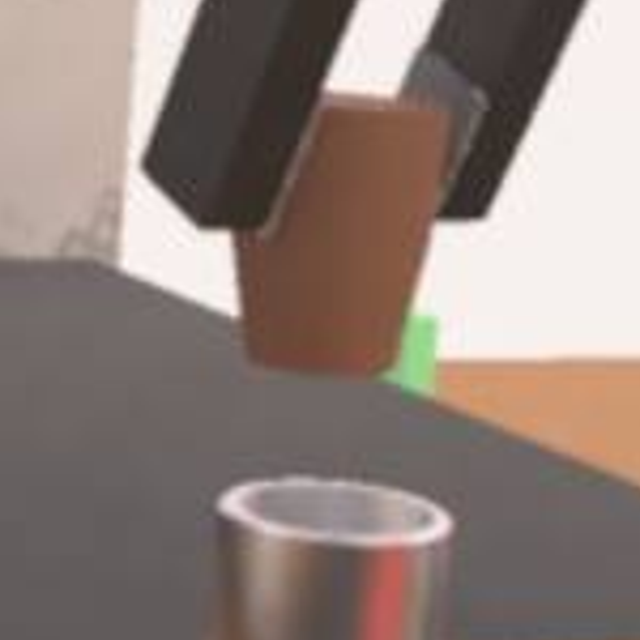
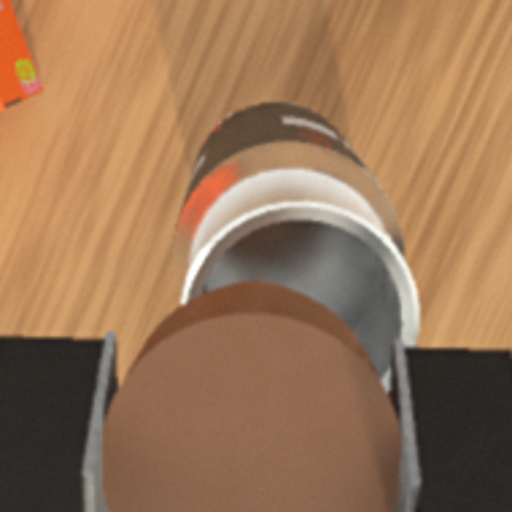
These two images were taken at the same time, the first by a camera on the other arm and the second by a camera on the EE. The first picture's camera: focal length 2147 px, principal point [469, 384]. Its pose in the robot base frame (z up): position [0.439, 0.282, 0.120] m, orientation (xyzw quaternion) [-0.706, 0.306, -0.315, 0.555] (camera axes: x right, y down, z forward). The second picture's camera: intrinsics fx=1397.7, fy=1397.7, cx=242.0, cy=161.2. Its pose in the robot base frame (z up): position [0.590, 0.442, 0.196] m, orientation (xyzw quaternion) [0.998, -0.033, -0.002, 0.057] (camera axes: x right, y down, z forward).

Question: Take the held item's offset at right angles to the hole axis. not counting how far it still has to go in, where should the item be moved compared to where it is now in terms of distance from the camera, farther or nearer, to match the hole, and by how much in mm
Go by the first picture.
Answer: farther, 3.4 mm
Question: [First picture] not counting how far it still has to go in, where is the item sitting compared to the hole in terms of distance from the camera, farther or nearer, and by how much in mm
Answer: nearer, 3.4 mm
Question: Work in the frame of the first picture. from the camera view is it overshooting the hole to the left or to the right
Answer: to the left
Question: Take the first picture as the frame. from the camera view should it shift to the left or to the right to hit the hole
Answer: to the right
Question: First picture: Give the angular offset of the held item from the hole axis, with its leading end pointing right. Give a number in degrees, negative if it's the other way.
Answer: 1
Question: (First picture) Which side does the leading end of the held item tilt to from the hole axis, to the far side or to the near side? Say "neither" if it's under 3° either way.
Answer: neither
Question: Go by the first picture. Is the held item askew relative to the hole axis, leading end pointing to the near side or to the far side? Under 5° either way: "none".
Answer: none
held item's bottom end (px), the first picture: [319, 360]
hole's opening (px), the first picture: [336, 509]
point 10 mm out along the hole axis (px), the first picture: [345, 408]
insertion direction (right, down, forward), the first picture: [-0.11, 0.98, 0.19]
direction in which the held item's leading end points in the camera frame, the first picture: [-0.10, 0.98, 0.20]
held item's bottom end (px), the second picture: [253, 365]
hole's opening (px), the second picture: [300, 320]
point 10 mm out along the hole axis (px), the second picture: [304, 346]
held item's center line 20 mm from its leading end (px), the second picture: [251, 441]
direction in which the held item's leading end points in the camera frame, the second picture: [0.01, -0.12, 0.99]
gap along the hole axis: 15.0 mm
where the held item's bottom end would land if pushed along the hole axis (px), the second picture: [252, 324]
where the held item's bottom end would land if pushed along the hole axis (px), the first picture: [305, 515]
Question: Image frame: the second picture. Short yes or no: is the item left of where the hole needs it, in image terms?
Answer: Yes
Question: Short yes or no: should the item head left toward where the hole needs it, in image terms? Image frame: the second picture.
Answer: No
